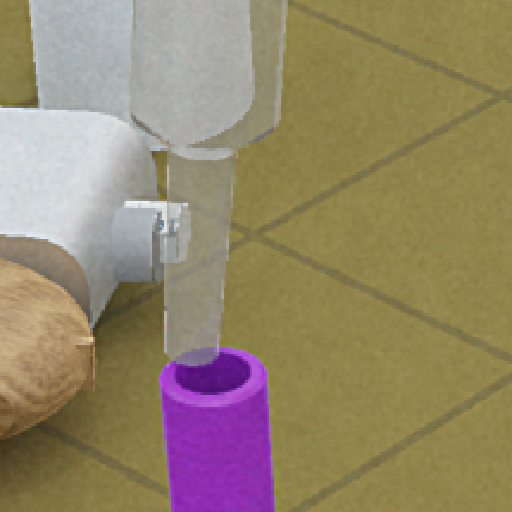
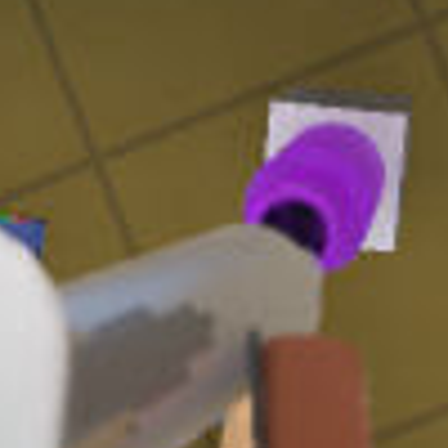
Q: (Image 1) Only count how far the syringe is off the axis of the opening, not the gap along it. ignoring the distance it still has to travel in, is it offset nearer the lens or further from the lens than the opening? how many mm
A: further from the lens, 3.1 mm

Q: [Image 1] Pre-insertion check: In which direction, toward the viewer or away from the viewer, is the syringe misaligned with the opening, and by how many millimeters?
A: Away from the viewer, 3.1 mm

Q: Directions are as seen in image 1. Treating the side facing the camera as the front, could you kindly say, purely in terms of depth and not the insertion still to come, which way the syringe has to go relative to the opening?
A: Toward the front

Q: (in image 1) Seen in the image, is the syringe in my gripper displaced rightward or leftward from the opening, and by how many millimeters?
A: Leftward, 1.7 mm

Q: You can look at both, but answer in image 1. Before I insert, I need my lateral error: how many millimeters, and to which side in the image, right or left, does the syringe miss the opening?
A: 1.7 mm, left

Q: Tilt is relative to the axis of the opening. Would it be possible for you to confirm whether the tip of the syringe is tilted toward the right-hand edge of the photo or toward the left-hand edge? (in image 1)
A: It is tilted toward the left-hand edge.
